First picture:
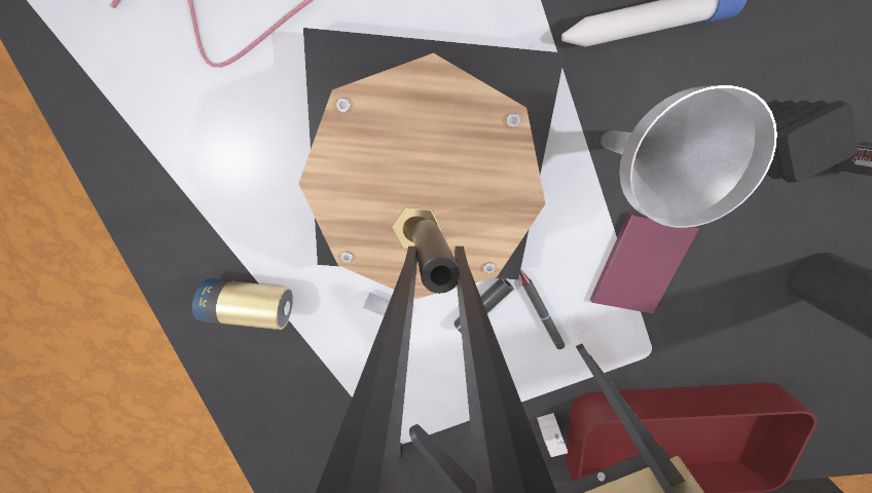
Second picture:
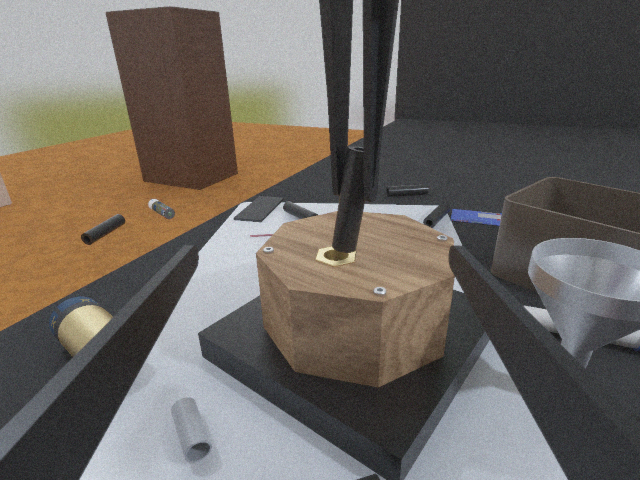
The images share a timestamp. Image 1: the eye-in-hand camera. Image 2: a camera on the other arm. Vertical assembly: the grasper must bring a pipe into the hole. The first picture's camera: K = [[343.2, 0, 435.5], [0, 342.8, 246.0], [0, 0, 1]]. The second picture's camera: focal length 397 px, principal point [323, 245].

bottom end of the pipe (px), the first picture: [426, 233]
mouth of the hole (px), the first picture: [416, 229]
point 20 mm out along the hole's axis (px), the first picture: [414, 244]
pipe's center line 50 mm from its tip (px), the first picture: [438, 269]
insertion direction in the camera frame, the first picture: [0.00, -0.40, 0.92]
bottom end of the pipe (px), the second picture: [343, 247]
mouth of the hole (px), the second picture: [336, 254]
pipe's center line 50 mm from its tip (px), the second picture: [358, 161]
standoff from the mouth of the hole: 6.0 mm
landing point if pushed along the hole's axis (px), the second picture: [343, 256]
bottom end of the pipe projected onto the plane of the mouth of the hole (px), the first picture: [426, 229]

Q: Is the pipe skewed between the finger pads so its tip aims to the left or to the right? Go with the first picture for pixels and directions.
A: left

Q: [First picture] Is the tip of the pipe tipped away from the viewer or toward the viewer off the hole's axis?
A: away

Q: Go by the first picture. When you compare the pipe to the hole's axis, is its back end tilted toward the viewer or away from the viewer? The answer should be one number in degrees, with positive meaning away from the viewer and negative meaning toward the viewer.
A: -7

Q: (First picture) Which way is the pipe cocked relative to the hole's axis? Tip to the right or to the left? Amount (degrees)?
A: left, 6 degrees

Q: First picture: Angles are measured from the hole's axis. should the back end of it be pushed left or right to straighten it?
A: left

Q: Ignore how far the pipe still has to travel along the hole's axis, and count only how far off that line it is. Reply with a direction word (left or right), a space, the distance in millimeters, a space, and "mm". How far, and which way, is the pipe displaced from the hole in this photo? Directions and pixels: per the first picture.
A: right 5.0 mm

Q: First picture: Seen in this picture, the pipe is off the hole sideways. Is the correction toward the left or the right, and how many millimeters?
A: Toward the left, 5.0 mm
